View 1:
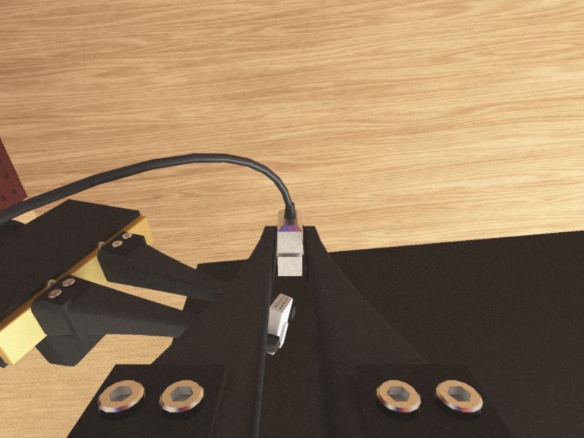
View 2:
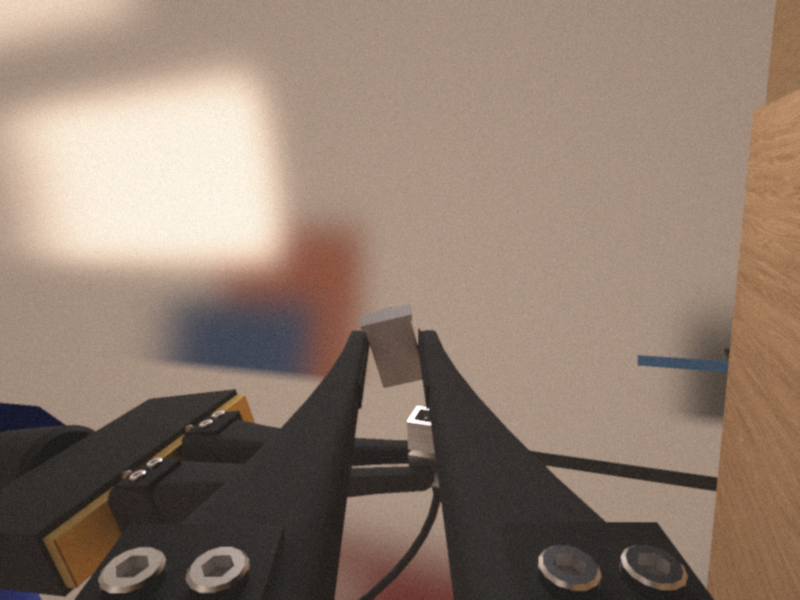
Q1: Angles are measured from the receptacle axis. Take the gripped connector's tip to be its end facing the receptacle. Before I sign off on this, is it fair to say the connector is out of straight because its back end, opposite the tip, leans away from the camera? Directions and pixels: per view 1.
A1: No
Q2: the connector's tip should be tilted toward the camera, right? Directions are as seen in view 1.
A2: yes
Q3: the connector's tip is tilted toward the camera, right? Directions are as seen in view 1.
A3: no
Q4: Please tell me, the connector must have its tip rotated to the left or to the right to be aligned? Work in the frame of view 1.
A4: To the left.
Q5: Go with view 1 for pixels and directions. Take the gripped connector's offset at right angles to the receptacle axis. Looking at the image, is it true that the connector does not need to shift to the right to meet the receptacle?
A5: No
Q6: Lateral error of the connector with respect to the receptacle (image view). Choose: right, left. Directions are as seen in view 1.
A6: Left
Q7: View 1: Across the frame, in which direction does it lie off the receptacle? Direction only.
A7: left
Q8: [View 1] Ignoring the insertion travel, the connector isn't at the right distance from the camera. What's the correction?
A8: Move it farther from the camera.
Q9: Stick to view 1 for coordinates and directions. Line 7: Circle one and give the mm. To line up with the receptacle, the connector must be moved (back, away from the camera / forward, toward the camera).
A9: Back, away from the camera, 9 mm
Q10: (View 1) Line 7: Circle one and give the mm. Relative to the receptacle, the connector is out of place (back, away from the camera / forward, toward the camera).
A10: Forward, toward the camera, 9 mm
